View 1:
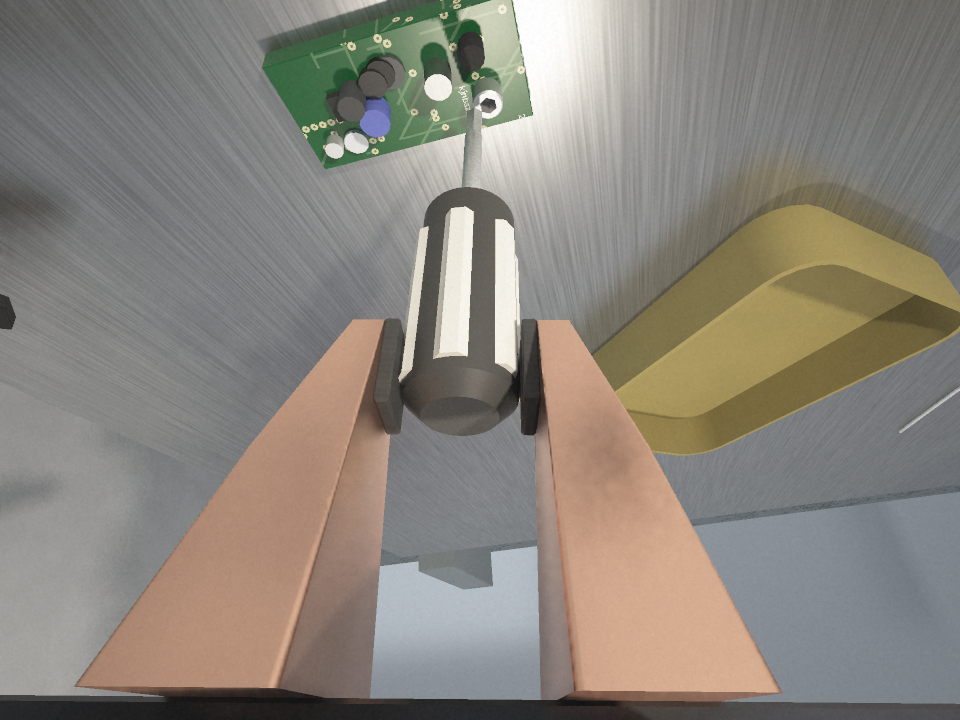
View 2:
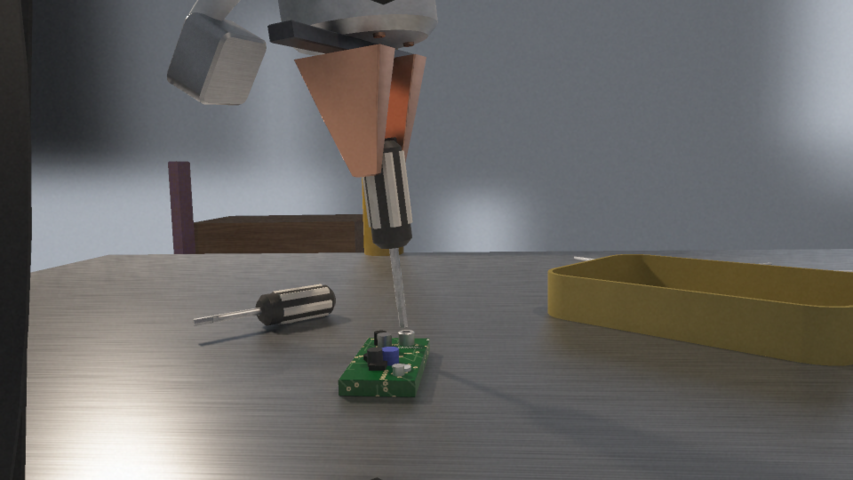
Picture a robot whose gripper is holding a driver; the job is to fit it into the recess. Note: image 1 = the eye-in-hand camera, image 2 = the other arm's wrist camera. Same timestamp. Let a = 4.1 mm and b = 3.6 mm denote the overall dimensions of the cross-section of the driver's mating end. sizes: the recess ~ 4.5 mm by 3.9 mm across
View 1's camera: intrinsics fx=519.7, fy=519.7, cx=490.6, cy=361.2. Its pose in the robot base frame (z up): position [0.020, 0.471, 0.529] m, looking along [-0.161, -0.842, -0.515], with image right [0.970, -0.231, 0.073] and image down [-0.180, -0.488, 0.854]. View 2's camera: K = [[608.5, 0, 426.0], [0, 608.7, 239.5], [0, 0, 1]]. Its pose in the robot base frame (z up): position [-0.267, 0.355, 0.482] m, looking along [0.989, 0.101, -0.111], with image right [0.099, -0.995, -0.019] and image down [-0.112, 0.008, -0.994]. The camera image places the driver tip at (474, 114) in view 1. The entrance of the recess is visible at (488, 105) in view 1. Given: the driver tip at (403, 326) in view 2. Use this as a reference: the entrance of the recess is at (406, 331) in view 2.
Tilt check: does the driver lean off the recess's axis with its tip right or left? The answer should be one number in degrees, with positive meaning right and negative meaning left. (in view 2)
6
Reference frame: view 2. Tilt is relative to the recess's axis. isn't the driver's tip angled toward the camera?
no
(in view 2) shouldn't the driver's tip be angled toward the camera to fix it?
yes
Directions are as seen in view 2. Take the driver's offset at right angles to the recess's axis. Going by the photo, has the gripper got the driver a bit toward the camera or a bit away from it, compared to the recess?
A bit toward the camera, 3 mm.
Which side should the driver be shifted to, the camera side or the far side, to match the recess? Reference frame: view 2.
The far side, 3 mm.
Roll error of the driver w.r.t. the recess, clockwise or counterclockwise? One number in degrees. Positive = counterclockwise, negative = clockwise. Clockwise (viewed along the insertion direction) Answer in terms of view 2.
-13
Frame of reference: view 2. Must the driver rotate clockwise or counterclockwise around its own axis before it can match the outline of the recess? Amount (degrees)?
counterclockwise, 13°
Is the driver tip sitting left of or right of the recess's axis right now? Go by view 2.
left
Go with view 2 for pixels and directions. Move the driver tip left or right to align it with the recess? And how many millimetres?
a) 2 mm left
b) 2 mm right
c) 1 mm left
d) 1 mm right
d
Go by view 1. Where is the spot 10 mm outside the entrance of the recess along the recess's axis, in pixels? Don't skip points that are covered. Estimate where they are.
(491, 130)
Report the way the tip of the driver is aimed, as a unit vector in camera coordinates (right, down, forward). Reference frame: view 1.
[0.01, -0.81, 0.58]
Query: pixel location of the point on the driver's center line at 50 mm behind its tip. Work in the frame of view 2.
(390, 220)
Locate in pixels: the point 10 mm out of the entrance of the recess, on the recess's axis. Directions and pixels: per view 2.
(405, 310)
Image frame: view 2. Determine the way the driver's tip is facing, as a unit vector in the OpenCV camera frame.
[0.12, 0.98, 0.16]
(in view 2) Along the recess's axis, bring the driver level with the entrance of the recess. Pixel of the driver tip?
(403, 333)
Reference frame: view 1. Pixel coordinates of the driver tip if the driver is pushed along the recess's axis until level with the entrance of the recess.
(473, 107)
